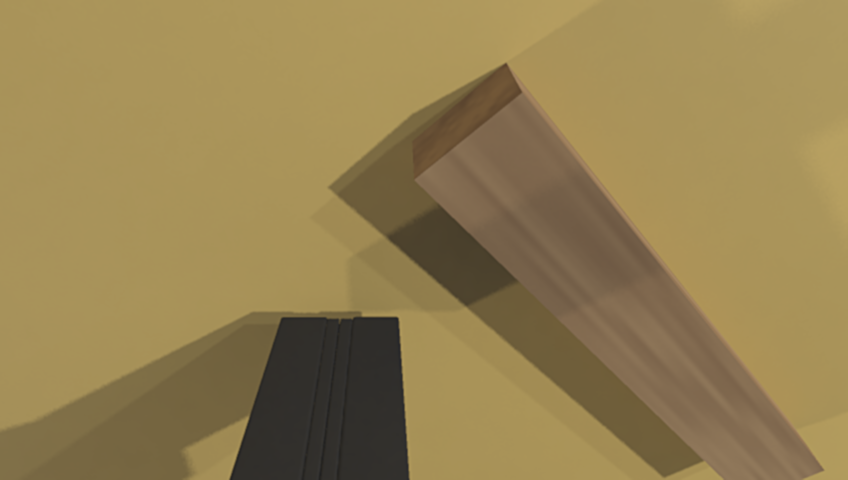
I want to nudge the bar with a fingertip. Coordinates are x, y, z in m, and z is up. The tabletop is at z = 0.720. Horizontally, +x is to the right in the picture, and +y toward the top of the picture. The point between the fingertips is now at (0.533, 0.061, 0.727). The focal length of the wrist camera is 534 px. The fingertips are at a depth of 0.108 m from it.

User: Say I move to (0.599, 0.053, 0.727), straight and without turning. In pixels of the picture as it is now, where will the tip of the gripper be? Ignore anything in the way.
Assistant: (655, 361)

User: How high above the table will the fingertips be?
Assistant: 0.007 m

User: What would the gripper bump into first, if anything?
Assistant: The bar

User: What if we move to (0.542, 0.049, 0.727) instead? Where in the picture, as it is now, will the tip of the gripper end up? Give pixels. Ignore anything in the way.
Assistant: (391, 378)

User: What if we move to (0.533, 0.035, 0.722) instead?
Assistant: (353, 403)
